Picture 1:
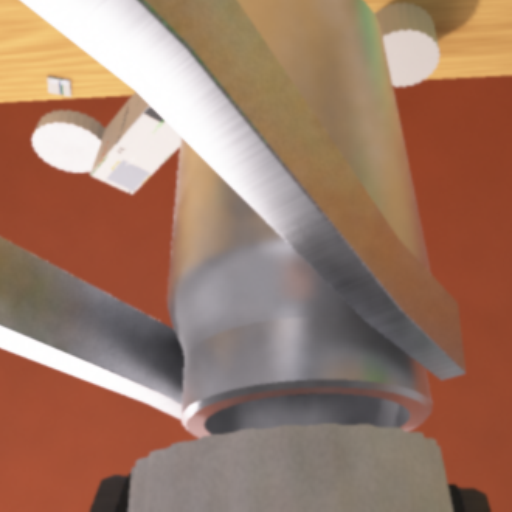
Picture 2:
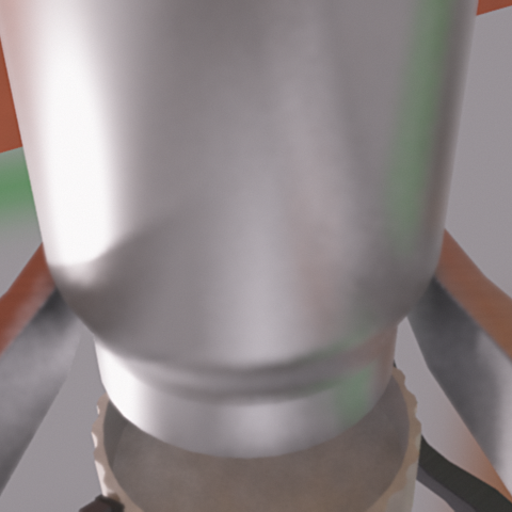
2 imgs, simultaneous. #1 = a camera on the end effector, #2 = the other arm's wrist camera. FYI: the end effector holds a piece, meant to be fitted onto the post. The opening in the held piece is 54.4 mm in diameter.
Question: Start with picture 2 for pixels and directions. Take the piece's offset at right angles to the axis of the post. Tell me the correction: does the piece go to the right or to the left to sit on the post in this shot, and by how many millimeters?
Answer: To the left, 1 millimeter
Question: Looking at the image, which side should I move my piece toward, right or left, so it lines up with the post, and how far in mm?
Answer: Left, 1 mm
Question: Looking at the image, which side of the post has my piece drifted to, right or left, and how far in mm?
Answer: Right, 1 mm
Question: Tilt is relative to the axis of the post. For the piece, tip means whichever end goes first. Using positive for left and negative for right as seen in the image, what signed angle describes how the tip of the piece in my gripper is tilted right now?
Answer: 2°
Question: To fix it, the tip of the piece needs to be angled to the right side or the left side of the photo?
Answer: It needs to be angled to the right side.
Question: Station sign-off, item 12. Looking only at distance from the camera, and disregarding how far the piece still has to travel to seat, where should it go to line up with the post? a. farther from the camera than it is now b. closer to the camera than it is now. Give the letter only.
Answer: a
